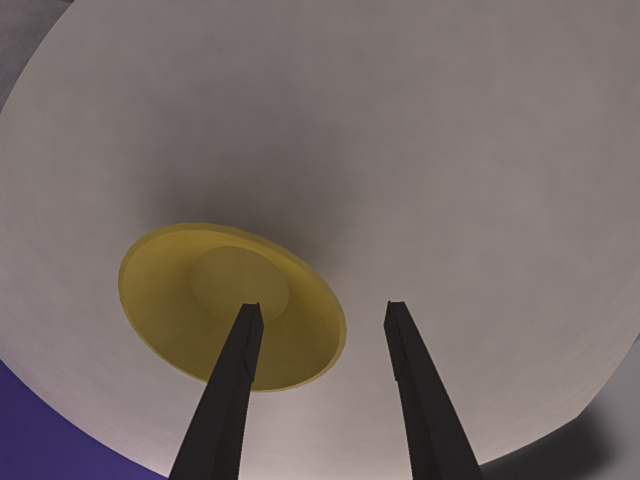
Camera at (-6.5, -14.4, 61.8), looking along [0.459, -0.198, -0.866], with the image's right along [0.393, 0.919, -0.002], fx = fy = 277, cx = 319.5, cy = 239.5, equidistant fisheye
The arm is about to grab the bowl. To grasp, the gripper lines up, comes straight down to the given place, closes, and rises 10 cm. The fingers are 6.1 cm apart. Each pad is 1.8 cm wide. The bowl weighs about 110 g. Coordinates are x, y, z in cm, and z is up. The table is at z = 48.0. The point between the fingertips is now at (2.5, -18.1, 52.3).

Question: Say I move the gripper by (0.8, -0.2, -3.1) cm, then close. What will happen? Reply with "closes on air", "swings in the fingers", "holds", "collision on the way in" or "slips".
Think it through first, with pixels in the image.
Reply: Open fingertips: (275, 288) and (377, 286)
Their height above the table: 1.2 cm
Way in: clear.
The fingers overlap it by 3.0 cm from their tips.
Width at the pads: 3.0 cm
Once gripped, the pads press on it about 25° from head-on.
Weight: about 110 g
Center of mass: (233, 304), 5.4 cm horizontally from the middle of where it's gripped
That's more twist than the pads can resist.
Answer: swings in the fingers

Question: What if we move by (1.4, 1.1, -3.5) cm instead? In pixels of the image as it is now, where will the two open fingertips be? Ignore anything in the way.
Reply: (298, 284) and (396, 282)

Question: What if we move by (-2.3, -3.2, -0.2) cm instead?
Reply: (188, 295) and (306, 298)

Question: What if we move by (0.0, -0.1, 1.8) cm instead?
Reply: (254, 342) and (390, 341)

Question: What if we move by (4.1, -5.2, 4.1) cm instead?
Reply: (214, 428) and (320, 437)
